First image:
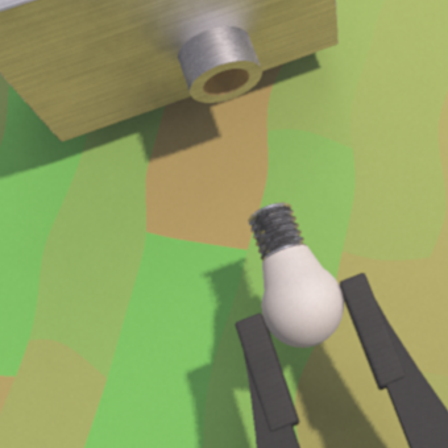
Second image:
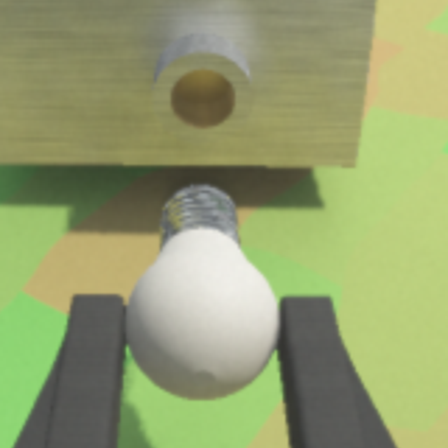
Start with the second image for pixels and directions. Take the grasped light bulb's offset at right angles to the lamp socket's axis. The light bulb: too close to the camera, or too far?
Too far
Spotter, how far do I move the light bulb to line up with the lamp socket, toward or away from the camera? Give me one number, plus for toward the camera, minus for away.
+3.1 mm
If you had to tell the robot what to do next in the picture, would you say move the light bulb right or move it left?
I'd say move it right.
